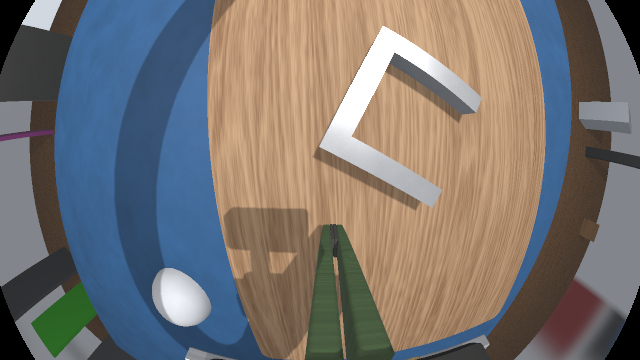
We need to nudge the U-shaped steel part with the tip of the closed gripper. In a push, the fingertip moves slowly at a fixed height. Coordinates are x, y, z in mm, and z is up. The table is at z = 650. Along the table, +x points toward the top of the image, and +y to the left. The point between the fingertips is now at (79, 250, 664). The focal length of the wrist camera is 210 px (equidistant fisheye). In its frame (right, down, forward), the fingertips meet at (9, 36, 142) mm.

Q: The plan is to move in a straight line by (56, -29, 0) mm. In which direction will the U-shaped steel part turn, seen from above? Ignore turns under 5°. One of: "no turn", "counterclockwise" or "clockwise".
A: no turn
